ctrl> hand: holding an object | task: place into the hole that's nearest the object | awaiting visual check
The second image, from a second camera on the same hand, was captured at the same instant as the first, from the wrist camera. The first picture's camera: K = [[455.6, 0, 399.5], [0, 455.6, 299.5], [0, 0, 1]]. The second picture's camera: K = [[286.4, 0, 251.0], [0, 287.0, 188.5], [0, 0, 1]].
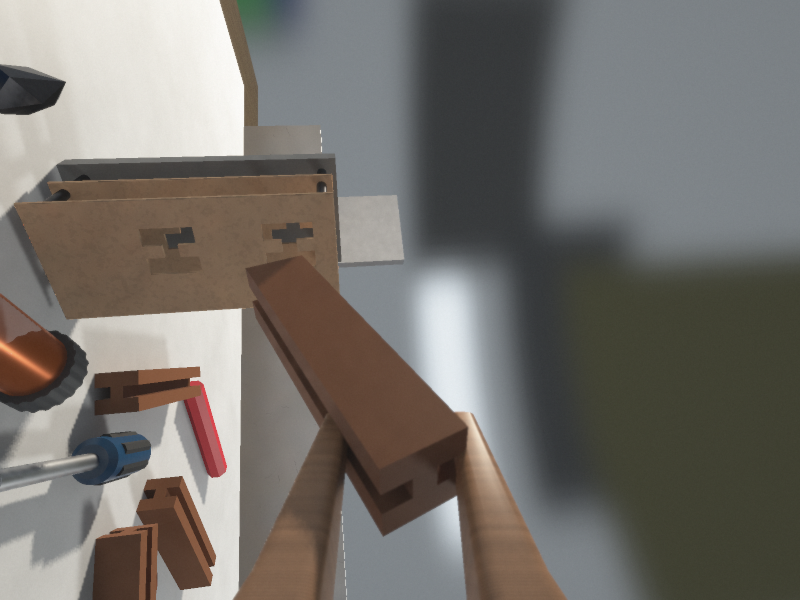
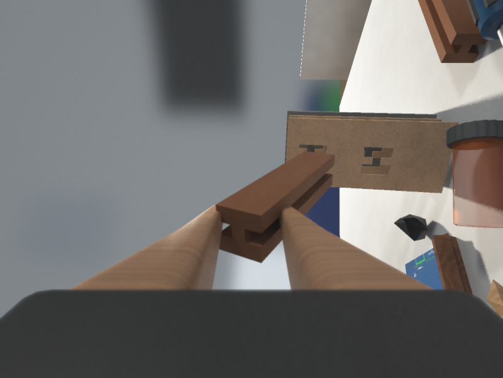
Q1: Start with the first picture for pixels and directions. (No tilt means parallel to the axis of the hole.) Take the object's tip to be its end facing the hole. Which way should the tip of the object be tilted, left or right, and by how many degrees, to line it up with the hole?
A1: Right, 21 degrees
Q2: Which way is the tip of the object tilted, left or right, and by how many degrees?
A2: Left, 21 degrees
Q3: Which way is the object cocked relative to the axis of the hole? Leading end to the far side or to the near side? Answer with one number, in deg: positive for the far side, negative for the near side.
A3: 9
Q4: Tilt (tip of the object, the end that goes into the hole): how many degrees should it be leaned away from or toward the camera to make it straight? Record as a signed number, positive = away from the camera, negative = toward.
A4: -9°
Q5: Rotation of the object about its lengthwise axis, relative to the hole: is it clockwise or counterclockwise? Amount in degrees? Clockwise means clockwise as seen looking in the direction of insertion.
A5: Counterclockwise, 1 deg
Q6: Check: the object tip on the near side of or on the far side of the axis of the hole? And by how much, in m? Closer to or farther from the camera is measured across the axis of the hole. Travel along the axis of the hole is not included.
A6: Far side, 0.001 m
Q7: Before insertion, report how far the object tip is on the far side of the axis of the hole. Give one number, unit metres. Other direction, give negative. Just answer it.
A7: 0.001
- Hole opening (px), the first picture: (289, 245)
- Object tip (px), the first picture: (278, 286)
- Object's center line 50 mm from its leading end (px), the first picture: (327, 351)
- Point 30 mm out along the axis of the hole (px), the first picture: (284, 278)
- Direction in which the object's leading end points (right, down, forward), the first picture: [-0.50, -0.43, 0.75]
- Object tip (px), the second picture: (318, 167)
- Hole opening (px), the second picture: (312, 158)
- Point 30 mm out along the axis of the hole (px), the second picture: (314, 167)
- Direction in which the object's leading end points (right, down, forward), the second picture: [0.50, -0.32, 0.80]
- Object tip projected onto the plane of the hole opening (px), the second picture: (314, 157)
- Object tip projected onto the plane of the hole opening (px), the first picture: (285, 248)
